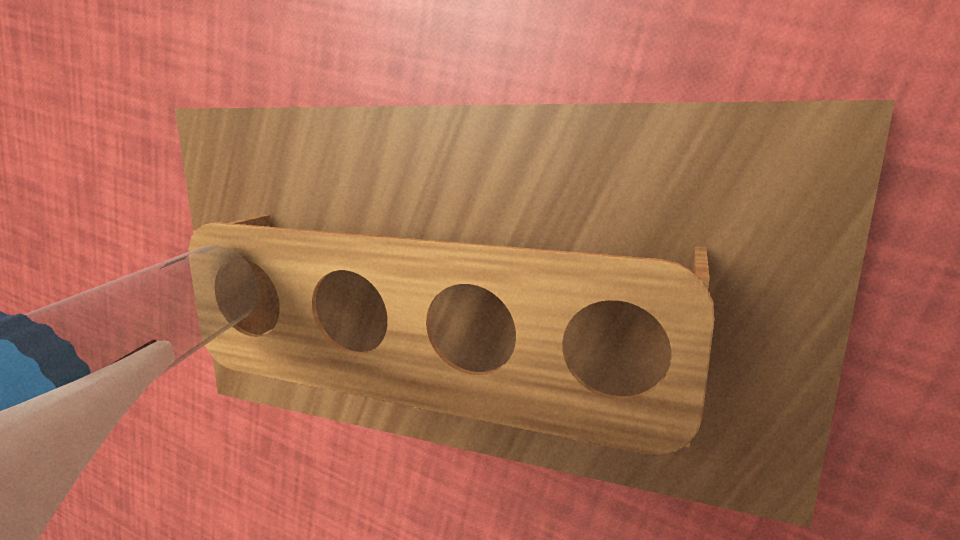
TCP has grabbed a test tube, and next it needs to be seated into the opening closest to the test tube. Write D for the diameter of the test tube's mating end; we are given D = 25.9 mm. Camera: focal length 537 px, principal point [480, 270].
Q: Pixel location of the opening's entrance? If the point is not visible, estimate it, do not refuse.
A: [246, 298]

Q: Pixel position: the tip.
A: [220, 284]

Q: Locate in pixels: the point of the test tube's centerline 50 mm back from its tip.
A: [101, 347]

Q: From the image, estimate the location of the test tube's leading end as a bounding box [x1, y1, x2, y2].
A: [185, 248, 256, 318]

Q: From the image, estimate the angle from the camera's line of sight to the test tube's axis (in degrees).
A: 34°

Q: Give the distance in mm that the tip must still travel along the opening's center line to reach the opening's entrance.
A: 6 mm

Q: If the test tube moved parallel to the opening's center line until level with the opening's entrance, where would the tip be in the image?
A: [234, 279]

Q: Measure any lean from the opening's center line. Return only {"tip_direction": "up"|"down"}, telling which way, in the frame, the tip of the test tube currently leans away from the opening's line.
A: {"tip_direction": "up"}

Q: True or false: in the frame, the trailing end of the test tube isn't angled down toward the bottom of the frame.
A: False

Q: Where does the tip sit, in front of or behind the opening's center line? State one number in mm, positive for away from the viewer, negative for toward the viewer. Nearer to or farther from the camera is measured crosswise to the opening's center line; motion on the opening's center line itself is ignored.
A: 2

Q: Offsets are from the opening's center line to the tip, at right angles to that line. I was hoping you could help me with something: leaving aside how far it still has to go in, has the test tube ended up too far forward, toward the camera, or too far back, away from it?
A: back

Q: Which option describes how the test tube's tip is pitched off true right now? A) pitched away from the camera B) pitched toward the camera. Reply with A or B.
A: A

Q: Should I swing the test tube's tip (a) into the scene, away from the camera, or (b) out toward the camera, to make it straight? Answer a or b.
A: b
